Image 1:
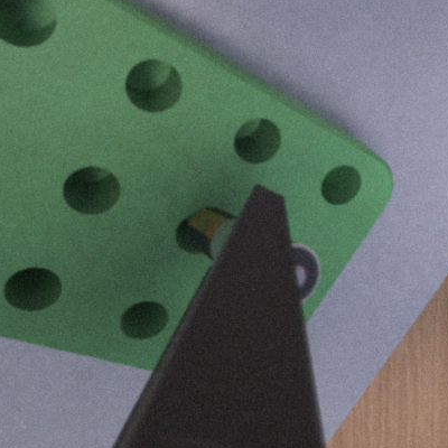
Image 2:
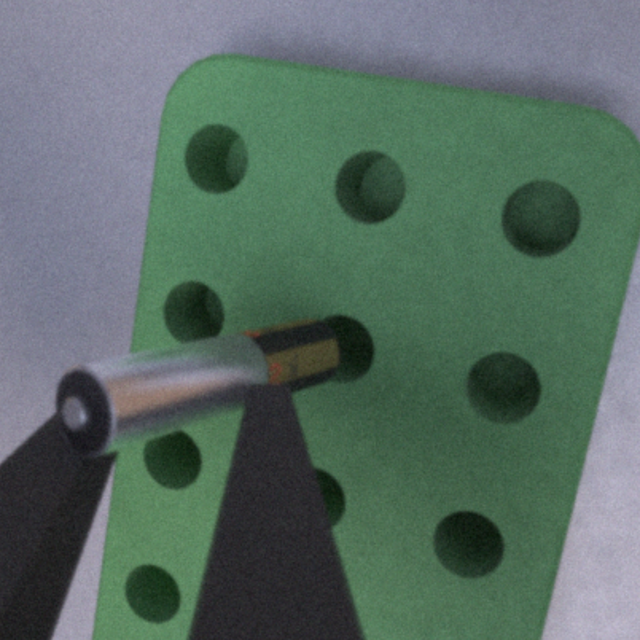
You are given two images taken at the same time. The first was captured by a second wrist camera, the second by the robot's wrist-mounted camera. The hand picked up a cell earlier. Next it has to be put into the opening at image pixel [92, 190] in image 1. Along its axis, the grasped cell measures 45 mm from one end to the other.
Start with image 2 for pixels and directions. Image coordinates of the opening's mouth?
(313, 499)

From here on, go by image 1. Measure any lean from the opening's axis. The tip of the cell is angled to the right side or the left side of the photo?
It is angled to the left side.

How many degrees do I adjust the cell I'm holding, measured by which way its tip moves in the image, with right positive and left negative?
10°

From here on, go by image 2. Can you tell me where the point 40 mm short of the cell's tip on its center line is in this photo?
(110, 404)

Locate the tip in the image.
(314, 351)

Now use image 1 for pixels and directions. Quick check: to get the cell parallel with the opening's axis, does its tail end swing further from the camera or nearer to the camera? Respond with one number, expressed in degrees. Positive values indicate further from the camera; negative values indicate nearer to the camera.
16

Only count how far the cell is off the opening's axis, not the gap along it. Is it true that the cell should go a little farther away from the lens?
No

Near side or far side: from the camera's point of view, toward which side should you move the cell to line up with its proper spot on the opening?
Near side

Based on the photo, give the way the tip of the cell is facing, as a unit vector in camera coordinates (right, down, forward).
[-0.51, -0.08, 0.86]

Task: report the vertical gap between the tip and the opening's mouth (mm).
3.7 mm

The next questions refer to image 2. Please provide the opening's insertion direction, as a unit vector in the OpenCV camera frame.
[0.28, -0.13, 0.95]

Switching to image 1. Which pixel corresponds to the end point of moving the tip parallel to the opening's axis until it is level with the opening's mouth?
(205, 221)

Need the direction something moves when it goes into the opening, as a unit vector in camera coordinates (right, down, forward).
[-0.39, -0.39, 0.83]

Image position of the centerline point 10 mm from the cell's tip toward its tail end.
(223, 237)

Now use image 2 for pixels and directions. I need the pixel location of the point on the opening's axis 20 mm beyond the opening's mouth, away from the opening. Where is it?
(271, 550)

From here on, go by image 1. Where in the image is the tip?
(208, 229)

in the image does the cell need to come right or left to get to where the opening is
left

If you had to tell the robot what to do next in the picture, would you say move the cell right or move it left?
I'd say move it left.

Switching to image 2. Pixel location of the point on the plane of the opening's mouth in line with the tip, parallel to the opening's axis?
(321, 346)

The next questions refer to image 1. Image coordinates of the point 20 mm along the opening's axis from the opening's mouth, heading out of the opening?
(95, 237)

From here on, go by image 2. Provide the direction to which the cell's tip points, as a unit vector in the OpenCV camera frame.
[0.58, -0.10, 0.81]

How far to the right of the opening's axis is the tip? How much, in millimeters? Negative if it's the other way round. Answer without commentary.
1.5

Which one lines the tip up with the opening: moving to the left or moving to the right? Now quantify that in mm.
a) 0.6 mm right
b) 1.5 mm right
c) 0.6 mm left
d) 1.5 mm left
d
